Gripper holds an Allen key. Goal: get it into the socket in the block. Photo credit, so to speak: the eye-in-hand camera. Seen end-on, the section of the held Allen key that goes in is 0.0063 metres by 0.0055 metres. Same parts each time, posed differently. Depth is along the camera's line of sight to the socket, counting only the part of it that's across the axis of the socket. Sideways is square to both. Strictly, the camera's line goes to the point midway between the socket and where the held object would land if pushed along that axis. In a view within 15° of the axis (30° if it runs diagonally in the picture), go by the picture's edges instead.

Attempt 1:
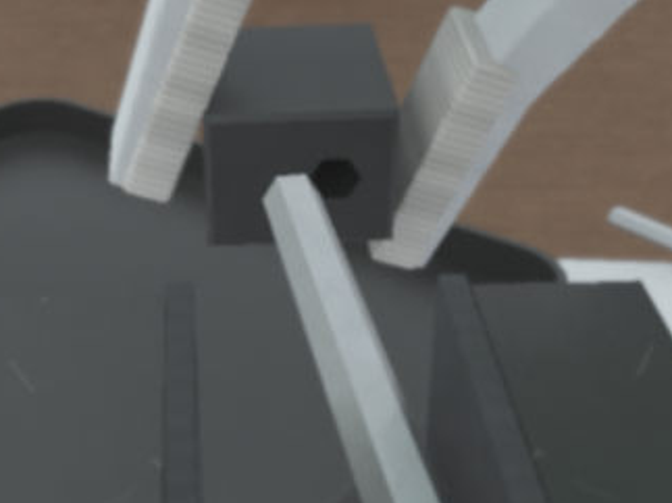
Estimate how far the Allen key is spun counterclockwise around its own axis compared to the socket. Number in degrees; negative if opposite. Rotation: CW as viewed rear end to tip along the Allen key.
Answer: 0
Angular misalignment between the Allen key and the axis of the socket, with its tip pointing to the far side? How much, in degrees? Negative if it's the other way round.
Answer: 2

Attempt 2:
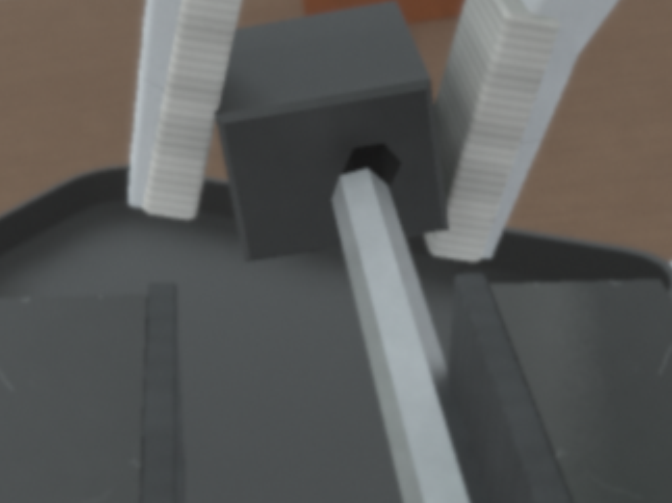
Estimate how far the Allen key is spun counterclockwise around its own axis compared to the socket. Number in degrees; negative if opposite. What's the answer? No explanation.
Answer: 6
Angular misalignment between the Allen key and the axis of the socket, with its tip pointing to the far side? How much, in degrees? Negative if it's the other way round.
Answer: -1

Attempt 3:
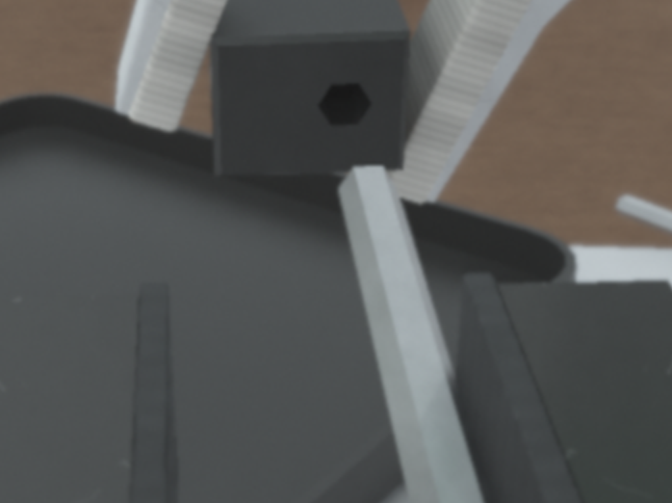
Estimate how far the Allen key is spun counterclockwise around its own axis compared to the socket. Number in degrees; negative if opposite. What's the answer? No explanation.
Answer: 0
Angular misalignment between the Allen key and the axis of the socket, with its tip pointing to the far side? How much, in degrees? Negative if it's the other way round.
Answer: 0

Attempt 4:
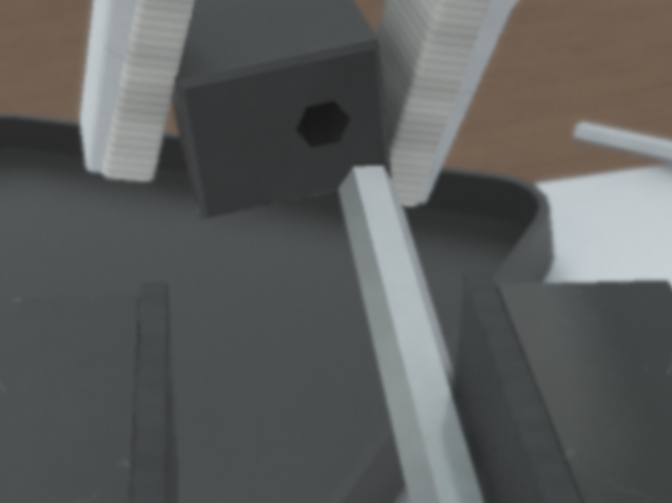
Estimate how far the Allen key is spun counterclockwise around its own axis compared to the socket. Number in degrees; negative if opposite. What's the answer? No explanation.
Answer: -7
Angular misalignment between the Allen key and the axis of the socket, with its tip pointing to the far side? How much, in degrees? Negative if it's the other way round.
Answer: 4

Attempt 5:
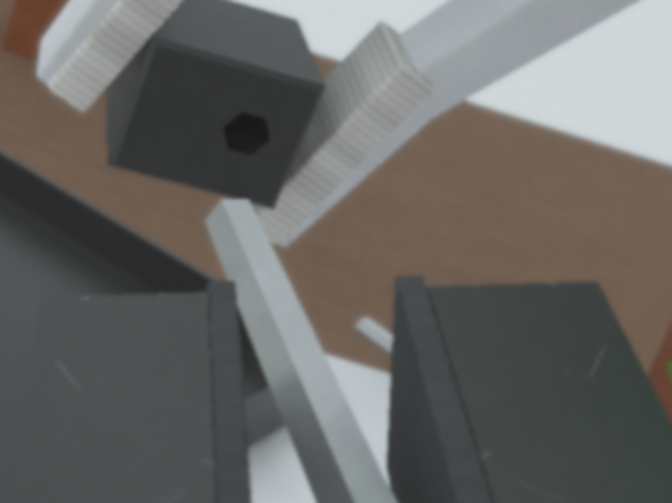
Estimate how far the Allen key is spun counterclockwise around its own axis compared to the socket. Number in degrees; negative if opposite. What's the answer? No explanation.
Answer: 12
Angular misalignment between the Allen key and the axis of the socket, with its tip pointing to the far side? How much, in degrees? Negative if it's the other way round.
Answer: 3

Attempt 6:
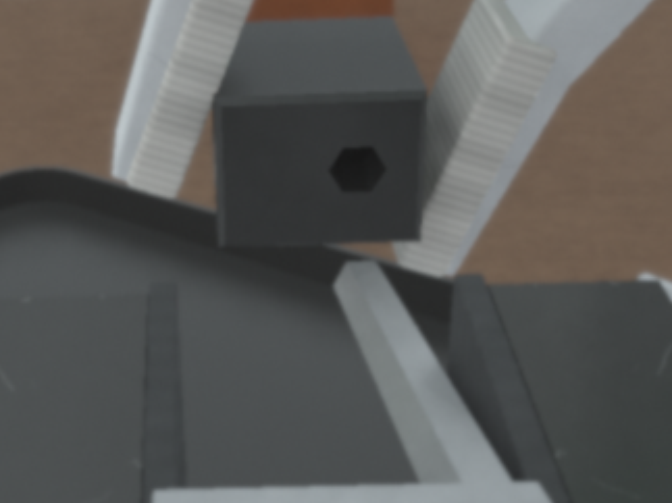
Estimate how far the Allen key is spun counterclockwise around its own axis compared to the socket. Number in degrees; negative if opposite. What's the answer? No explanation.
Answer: 0
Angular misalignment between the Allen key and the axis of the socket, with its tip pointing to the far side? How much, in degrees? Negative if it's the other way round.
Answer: 17

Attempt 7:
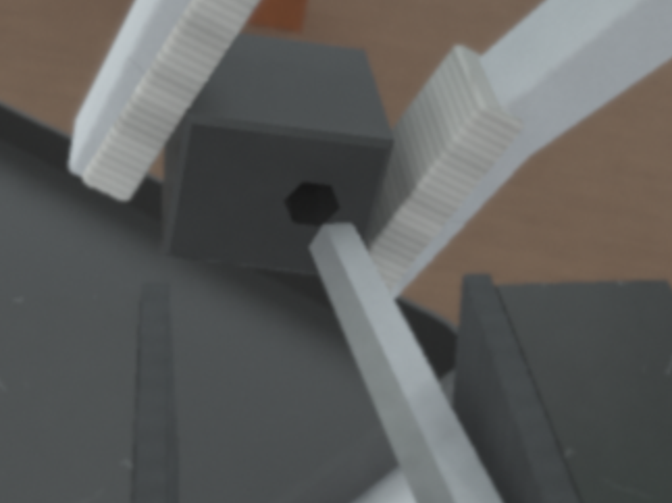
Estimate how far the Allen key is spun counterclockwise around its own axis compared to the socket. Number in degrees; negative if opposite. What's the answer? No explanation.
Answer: 8
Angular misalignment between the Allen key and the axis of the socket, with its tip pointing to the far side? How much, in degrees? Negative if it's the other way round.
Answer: 13

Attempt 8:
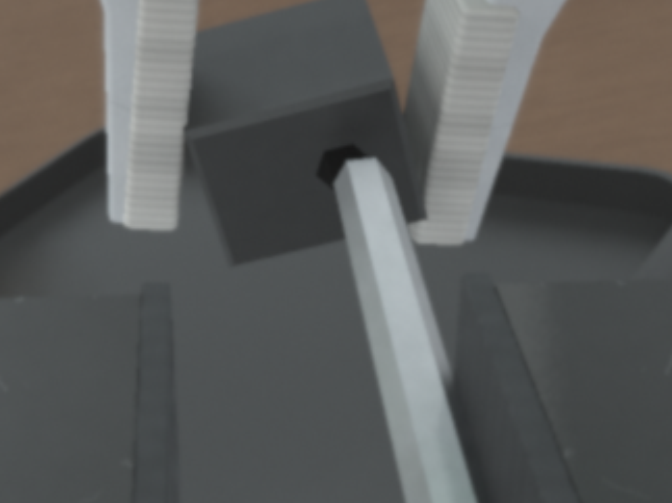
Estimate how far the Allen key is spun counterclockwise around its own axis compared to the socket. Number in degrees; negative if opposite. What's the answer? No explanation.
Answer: -9
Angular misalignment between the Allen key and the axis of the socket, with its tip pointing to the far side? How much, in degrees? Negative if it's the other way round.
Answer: 0
